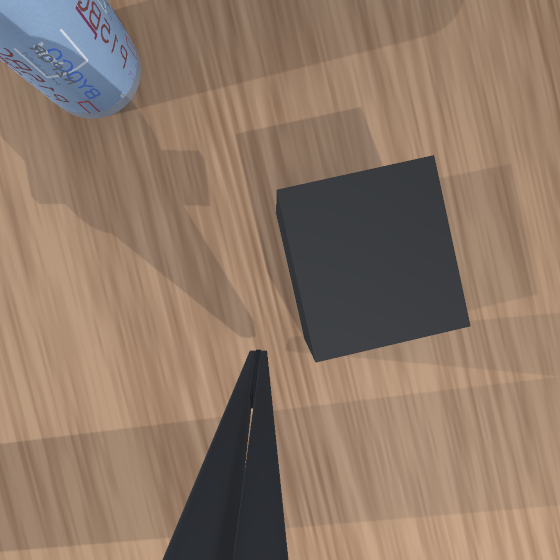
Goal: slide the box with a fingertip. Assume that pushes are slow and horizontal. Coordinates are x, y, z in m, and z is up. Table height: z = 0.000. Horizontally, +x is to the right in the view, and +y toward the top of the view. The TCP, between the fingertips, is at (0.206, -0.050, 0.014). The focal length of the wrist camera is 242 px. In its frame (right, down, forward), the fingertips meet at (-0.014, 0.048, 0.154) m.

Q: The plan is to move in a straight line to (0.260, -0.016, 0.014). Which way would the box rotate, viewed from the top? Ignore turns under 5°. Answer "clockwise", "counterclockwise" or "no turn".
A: counterclockwise

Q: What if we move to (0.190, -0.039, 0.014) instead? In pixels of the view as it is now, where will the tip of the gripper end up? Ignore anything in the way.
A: (232, 338)

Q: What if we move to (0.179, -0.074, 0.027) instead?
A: (210, 404)
